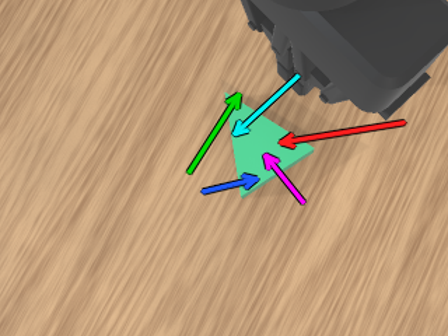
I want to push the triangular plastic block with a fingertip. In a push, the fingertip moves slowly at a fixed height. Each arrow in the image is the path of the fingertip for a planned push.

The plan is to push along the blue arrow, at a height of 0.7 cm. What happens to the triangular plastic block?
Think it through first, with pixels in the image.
The push goes from [203, 191] to [256, 178].
In the image, it goes mostly right.
The center of mass is at [260, 147].
The push's line passes below the center of mass.
Pushing right, below the center of mass, turns it counterclockwise.
Answer: It slides, and turns counterclockwise by about 30° (seen from above).
